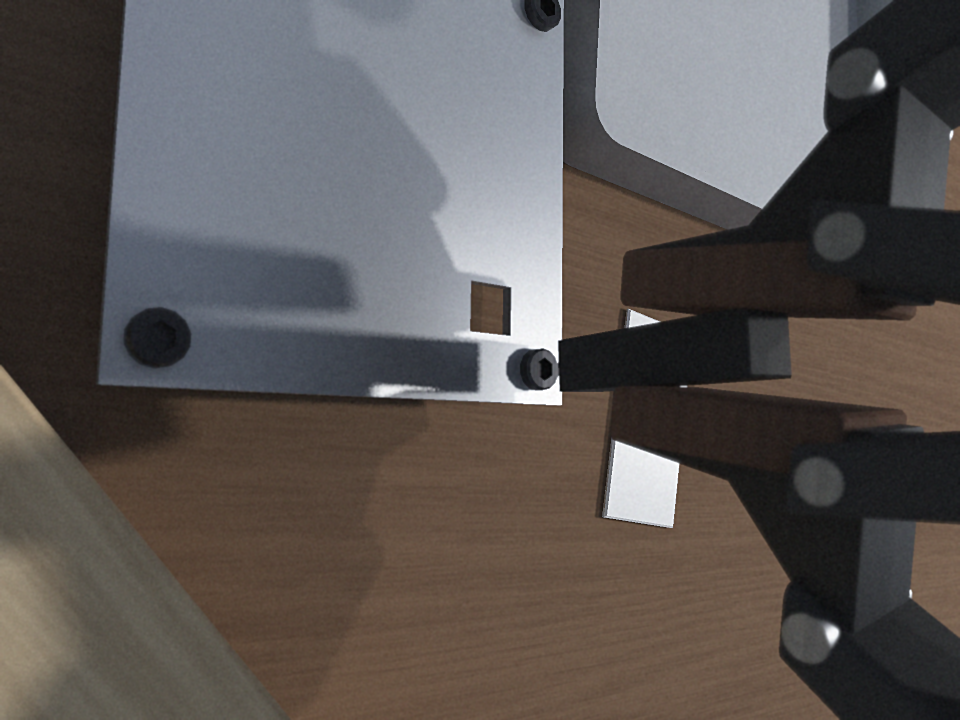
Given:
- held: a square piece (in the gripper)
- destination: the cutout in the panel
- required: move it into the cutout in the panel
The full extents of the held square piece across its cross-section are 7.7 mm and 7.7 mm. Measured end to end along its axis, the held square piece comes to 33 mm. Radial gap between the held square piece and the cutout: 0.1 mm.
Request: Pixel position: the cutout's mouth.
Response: [491, 308]
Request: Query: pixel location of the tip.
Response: [576, 366]
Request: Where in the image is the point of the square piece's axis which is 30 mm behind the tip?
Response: [743, 346]
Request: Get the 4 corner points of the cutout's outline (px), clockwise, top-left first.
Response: [470, 280], [511, 287], [510, 336], [470, 331]
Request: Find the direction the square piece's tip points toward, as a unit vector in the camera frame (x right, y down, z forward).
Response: [-0.52, 0.09, 0.85]
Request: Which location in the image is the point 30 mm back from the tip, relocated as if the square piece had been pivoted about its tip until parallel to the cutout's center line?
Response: [755, 351]
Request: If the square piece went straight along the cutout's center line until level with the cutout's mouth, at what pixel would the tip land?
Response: [537, 370]
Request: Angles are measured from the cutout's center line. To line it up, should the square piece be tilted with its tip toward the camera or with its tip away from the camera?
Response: Tilt it 4° with its tip toward the camera.
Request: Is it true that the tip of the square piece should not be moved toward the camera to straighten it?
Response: No
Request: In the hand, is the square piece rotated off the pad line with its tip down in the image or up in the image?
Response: Down
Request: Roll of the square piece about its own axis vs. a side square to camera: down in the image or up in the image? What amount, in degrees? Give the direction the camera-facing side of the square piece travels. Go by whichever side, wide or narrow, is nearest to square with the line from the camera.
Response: Up, 7 deg
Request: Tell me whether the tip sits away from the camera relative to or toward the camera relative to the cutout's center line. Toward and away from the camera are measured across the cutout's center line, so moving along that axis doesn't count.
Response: Away
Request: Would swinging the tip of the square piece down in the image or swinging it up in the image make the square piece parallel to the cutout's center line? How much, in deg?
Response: Up, 2 deg
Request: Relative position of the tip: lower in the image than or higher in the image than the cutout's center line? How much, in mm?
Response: Lower, 10.7 mm
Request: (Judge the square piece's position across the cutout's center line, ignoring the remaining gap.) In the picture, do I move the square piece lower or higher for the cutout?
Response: Move it higher in the picture.
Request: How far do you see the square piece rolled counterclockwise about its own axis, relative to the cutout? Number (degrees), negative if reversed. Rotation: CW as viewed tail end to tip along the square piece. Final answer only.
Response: 2
